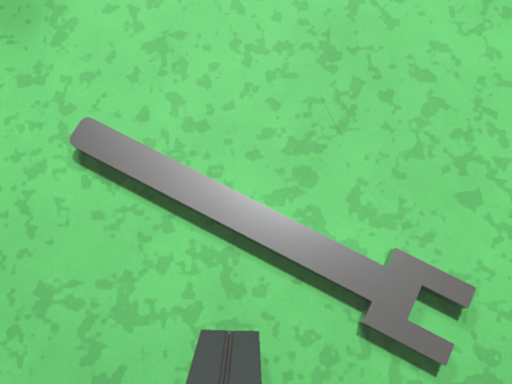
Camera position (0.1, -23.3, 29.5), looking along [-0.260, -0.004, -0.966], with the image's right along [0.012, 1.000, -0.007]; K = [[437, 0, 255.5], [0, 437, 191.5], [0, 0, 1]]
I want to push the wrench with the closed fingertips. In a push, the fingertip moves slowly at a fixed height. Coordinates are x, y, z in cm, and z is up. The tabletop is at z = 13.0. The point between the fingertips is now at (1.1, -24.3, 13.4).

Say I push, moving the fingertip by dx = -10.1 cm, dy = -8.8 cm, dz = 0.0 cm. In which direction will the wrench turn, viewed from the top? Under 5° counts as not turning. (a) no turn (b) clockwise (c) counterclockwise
a
